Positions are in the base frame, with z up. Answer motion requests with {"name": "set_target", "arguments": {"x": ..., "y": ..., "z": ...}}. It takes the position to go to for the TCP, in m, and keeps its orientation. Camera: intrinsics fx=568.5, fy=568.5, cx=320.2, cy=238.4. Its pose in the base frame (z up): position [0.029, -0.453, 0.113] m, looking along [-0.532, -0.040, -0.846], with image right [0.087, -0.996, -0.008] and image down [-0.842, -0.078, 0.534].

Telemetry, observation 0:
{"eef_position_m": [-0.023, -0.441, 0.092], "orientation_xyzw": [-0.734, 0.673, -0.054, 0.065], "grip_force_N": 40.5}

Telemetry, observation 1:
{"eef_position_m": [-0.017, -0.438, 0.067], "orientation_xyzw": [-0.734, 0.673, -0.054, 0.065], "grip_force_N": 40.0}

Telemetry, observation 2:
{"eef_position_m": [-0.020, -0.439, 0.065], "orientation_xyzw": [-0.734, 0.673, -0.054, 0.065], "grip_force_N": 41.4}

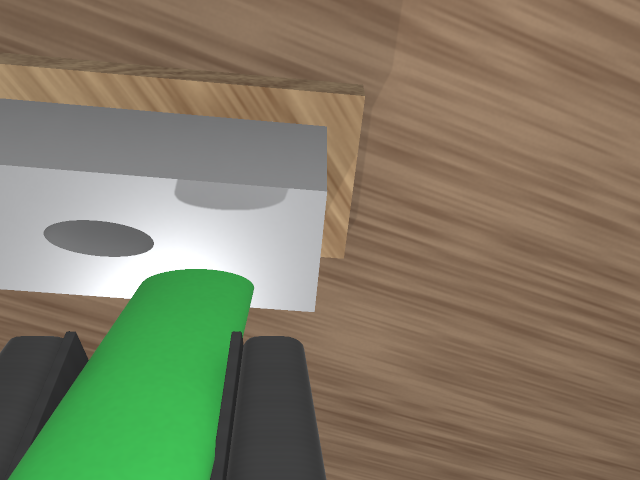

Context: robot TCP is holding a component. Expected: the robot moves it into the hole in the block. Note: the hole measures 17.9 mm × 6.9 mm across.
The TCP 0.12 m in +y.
{"name": "set_target", "arguments": {"x": -0.020, "y": -0.319, "z": 0.065}}
